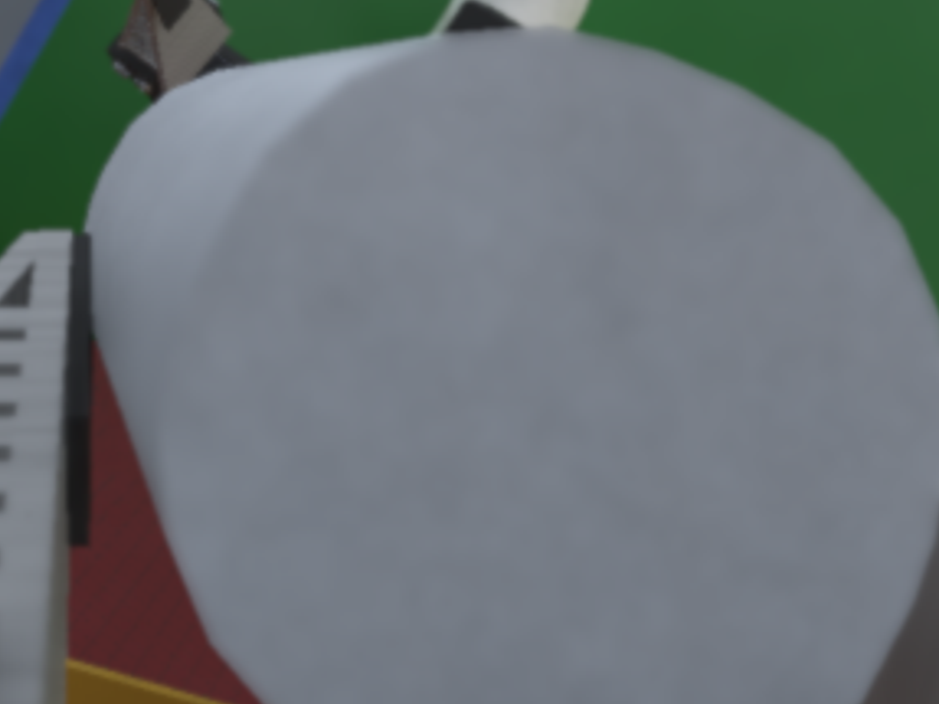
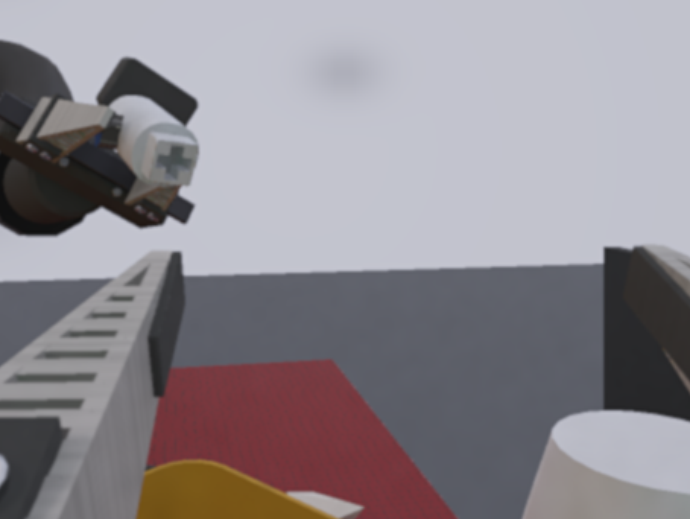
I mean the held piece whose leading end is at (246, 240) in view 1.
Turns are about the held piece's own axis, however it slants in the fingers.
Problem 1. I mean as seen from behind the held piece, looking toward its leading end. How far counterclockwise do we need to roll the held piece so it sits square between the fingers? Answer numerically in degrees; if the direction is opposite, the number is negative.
23
